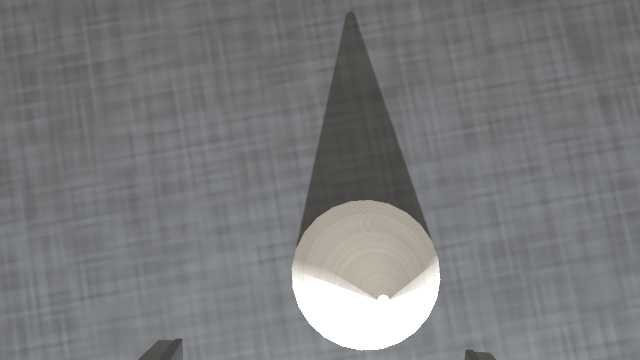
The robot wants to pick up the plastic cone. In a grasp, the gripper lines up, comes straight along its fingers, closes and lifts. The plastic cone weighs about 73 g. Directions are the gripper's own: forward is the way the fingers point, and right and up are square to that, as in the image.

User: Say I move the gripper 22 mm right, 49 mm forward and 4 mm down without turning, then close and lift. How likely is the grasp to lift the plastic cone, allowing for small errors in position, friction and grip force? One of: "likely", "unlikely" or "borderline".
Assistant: borderline

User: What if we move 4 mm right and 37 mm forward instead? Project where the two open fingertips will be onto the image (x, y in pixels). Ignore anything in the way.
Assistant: (228, 292) and (444, 300)

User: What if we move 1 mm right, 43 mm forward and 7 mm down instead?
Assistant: (223, 303) and (429, 310)

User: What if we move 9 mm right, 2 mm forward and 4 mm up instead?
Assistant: (217, 336) and (496, 346)
